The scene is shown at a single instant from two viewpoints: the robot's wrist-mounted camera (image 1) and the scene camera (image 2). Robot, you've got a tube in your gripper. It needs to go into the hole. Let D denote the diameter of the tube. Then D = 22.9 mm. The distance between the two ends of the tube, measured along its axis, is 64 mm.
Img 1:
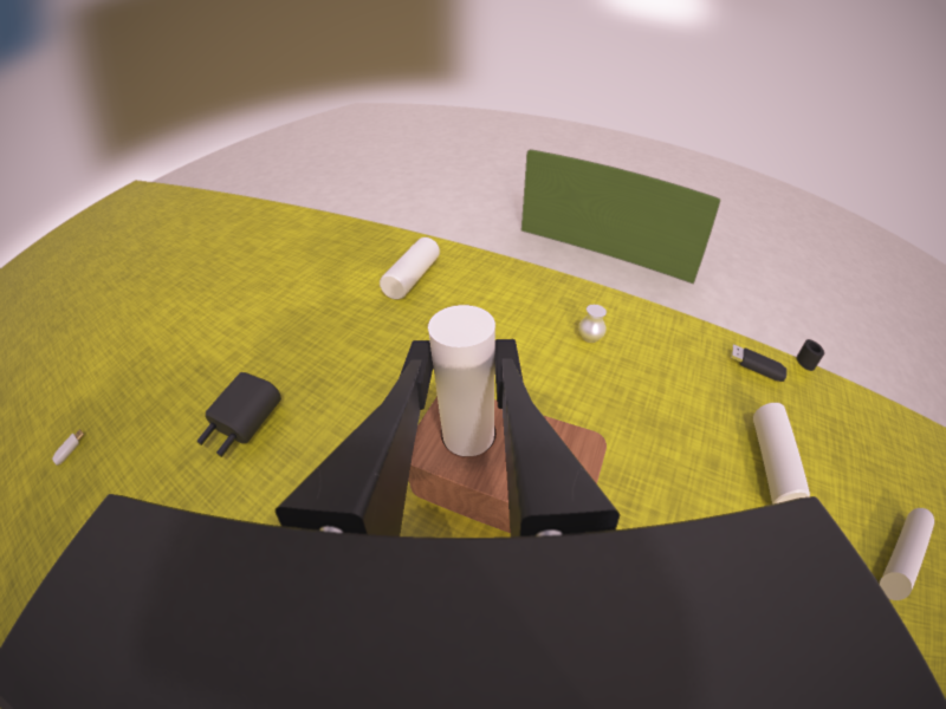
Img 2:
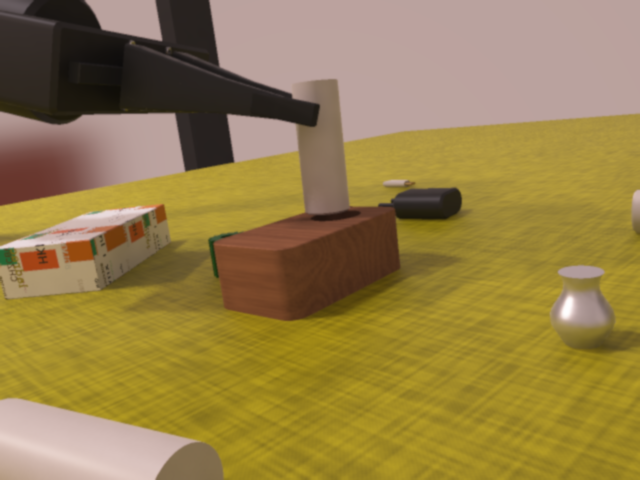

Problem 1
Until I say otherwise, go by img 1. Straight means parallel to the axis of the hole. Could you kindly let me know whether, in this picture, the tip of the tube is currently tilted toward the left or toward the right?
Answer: The tip is tilted toward the right.
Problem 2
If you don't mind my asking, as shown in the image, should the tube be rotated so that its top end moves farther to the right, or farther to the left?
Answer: Its top end should move 1.9° farther to the right.
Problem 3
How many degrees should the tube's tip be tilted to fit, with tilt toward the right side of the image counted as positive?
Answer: -1.9°
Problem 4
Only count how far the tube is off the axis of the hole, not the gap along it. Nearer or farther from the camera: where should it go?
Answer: farther
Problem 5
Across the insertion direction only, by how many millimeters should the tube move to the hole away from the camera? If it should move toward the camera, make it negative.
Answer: +4.0 mm
